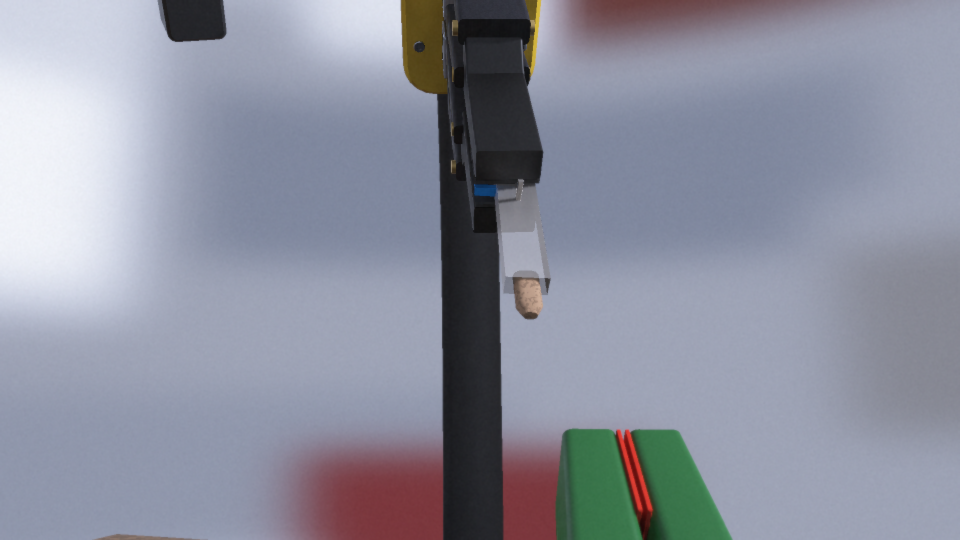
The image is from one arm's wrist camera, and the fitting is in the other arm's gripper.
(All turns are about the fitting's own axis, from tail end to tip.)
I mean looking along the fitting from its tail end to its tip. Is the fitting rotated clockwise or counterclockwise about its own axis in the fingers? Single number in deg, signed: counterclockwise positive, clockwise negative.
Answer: 2.9
